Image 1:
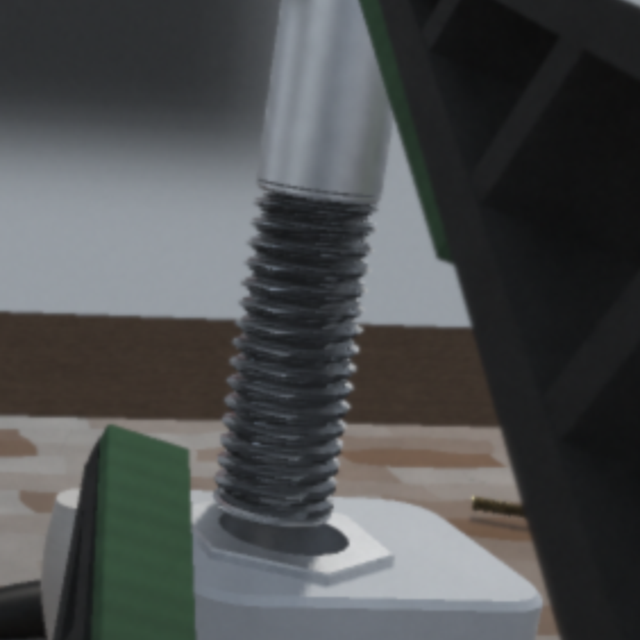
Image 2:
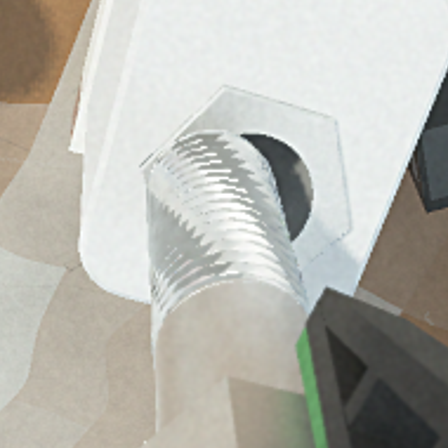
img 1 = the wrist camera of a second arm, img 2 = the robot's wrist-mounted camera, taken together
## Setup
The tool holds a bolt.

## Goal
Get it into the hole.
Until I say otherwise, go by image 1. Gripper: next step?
Move the bolt 2.5 mm right and 5.8 mm to the near side. Then guide it straight in.
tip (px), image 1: [271, 508]
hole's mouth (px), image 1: [283, 530]
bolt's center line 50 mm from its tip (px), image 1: [316, 200]
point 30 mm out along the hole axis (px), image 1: [315, 344]
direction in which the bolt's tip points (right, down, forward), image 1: [-0.13, 0.98, 0.17]
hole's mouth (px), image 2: [247, 200]
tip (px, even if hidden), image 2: [209, 191]
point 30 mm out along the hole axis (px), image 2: [268, 280]
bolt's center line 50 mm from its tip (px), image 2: [234, 347]
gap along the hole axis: 1.3 mm
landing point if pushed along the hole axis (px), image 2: [209, 188]
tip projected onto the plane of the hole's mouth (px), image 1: [269, 516]
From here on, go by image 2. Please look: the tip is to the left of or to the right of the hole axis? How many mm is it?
left, 5.3 mm
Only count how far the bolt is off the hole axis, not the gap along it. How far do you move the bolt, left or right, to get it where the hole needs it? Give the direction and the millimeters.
5.3 mm right
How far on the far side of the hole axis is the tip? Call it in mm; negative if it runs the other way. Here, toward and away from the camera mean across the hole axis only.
-3.3
